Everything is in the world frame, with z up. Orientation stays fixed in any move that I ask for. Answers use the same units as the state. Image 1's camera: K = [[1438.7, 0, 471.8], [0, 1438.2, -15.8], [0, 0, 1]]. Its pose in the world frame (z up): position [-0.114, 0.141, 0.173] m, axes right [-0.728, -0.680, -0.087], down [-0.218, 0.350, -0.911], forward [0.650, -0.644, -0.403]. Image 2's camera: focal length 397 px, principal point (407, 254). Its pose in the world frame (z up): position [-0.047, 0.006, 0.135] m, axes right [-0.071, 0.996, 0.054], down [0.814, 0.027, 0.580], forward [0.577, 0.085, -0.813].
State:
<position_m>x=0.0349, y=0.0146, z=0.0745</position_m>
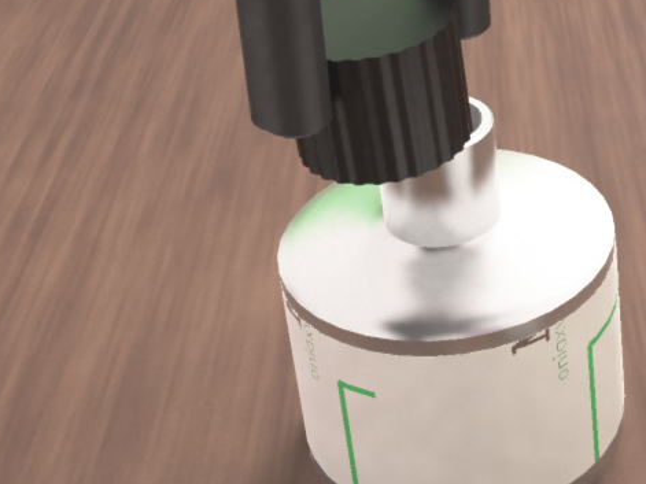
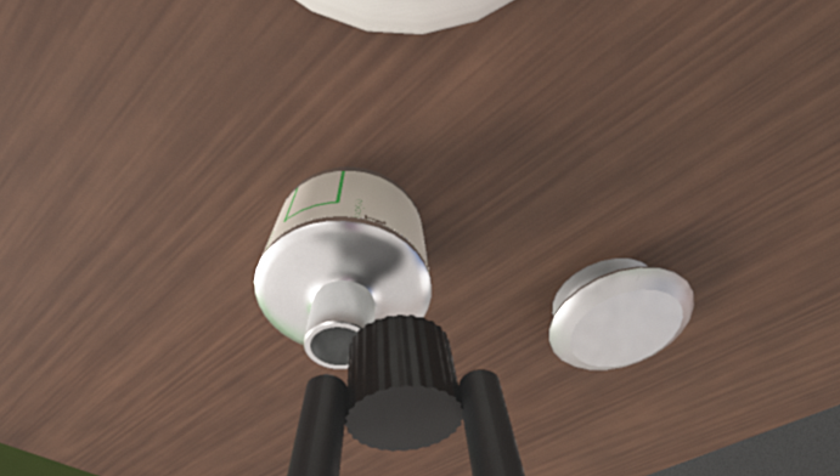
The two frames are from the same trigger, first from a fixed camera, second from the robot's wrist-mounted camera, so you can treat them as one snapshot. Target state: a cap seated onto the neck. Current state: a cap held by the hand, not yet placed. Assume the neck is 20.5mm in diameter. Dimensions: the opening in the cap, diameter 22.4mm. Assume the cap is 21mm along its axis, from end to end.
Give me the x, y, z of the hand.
x=0.0349, y=0.0146, z=0.0745
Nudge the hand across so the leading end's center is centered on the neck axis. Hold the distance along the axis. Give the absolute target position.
x=0.0424, y=-0.0024, z=0.0745
